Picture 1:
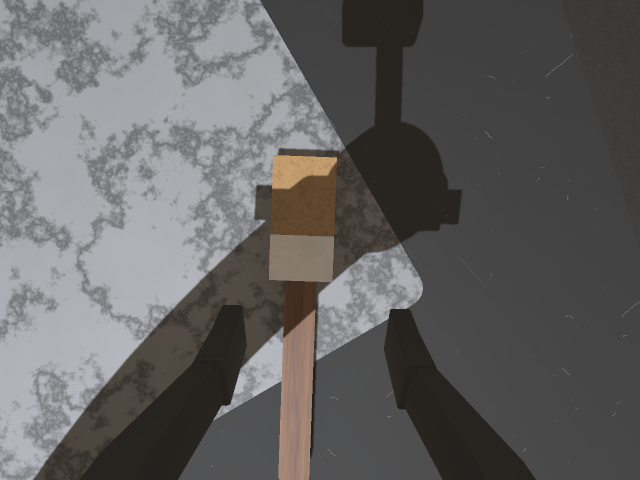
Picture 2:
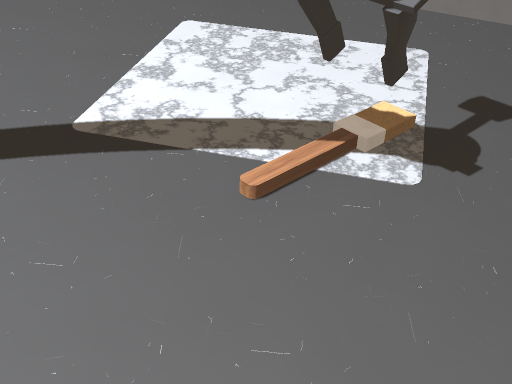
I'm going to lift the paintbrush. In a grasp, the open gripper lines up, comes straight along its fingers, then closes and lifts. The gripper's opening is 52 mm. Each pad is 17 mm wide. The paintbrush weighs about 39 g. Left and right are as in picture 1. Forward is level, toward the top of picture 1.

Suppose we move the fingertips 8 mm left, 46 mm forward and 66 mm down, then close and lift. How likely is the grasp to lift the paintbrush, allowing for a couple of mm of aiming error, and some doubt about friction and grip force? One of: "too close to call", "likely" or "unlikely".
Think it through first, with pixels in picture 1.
Open fingertips: [258, 211] and [348, 214]
Their height above the table: 11 mm
Way in: clear.
The fingers overlap it by 5 mm from their tips.
Width at the pads: 36 mm
Once gripped, the pads press on it head-on.
Weight: about 39 g
Center of mass: [300, 294]
The pads can hold that.
Answer: likely

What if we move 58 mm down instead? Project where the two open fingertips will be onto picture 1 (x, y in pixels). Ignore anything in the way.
[269, 294] and [363, 297]

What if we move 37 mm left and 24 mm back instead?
[144, 392] and [285, 395]

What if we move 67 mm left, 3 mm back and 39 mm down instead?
[127, 308] and [233, 310]

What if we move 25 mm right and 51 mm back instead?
[312, 461] and [451, 464]
